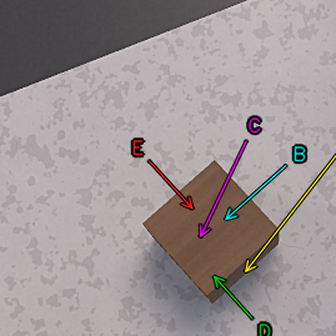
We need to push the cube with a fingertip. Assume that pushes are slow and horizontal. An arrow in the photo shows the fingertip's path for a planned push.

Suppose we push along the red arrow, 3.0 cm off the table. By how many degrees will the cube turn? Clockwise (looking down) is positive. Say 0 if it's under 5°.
0
